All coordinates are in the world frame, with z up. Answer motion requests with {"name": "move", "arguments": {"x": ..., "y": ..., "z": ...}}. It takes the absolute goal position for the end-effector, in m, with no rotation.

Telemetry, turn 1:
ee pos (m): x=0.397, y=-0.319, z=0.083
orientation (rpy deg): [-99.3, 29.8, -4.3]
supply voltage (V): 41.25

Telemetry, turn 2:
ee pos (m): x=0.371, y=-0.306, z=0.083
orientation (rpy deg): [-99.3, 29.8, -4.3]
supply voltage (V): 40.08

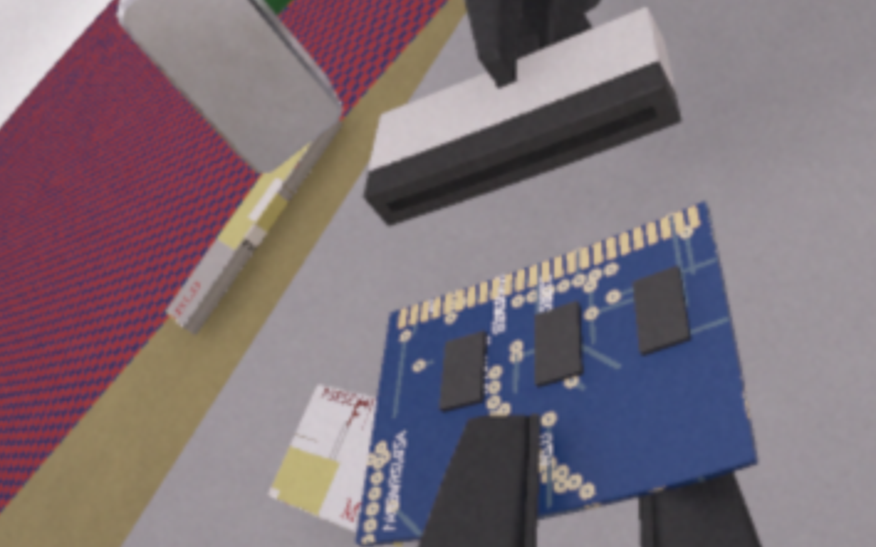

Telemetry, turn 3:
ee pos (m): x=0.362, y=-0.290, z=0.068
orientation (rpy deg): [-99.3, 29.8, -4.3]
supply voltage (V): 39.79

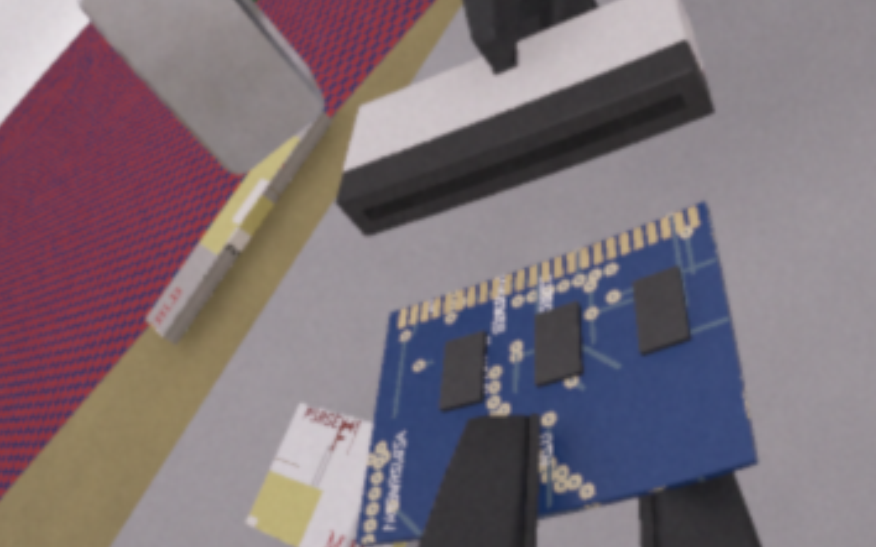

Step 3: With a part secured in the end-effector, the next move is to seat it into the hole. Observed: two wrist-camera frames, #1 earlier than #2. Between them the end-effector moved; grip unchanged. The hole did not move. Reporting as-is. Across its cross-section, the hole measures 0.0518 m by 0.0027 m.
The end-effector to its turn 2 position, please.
{"name": "move", "arguments": {"x": 0.371, "y": -0.306, "z": 0.083}}
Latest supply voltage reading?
39.79 V
